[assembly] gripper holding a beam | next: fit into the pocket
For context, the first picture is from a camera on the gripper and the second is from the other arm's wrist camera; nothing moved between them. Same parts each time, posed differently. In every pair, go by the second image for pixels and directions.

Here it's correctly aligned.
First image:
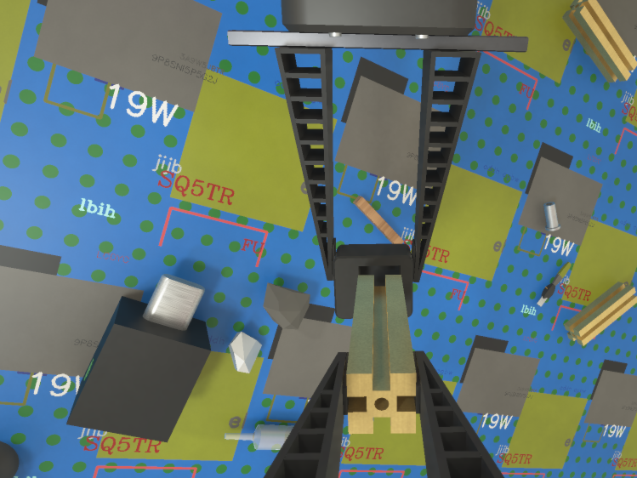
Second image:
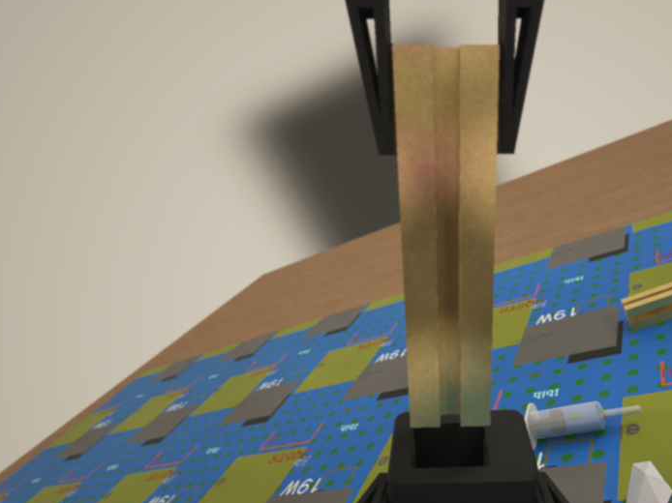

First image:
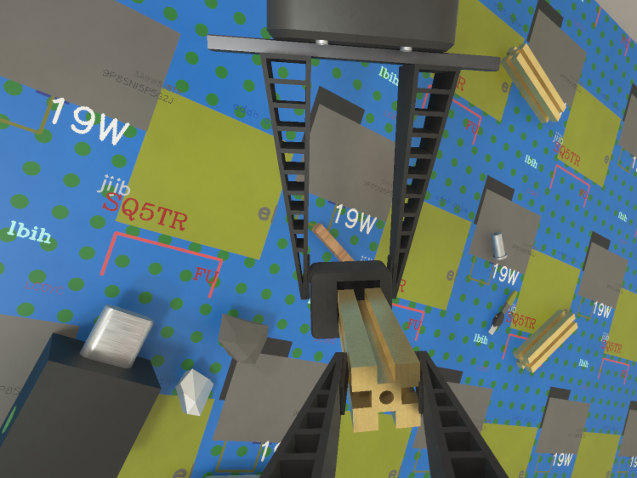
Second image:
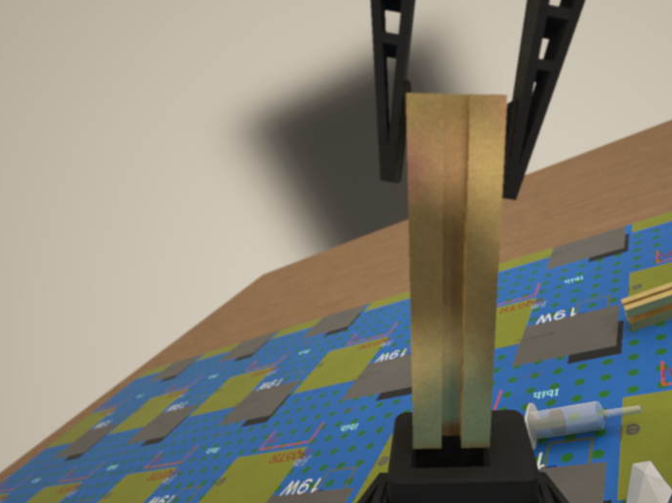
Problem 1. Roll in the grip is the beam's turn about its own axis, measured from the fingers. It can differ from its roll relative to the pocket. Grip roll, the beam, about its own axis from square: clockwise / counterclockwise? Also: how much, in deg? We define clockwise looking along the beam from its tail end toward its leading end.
0°
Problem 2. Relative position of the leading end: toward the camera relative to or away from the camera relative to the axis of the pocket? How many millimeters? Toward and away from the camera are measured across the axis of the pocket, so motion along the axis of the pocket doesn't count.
2.6 mm away

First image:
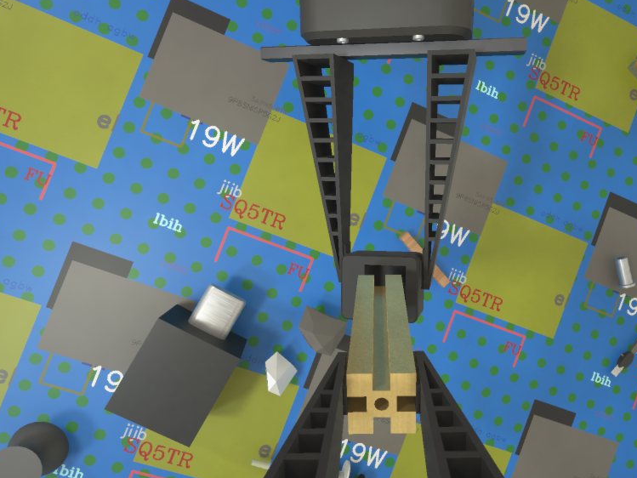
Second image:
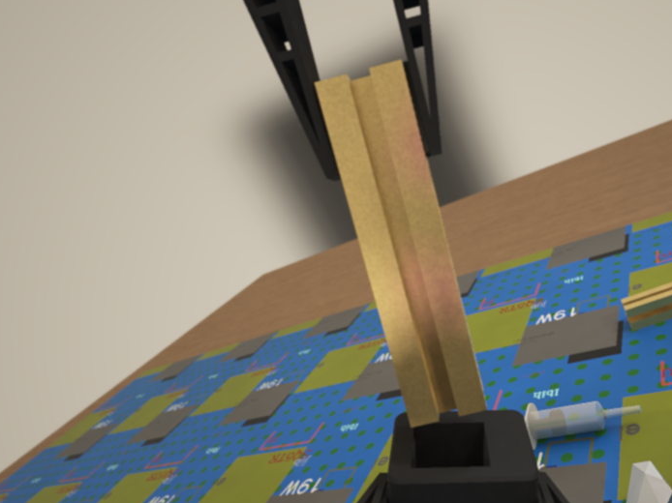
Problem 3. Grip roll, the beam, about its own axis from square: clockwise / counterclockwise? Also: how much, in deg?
0°
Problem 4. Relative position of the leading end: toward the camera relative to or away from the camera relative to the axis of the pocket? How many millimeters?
2.4 mm away

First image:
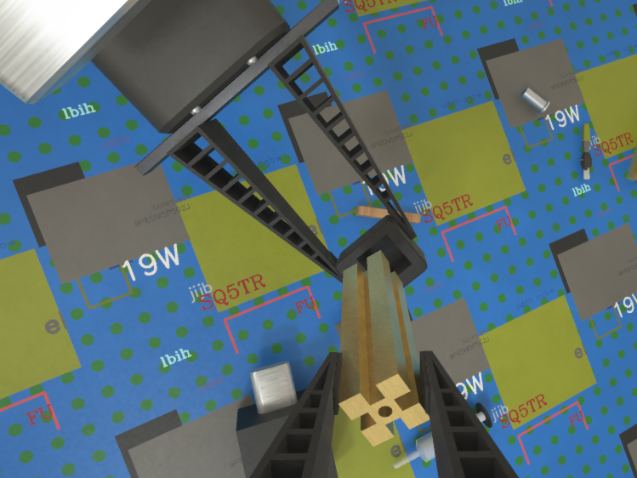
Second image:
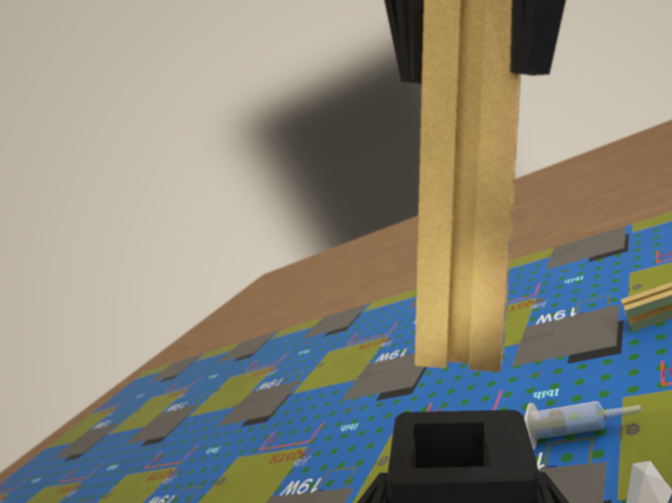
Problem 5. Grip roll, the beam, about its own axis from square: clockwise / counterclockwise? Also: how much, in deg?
30° counterclockwise
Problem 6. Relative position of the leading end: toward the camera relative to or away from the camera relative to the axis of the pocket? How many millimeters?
3.3 mm toward
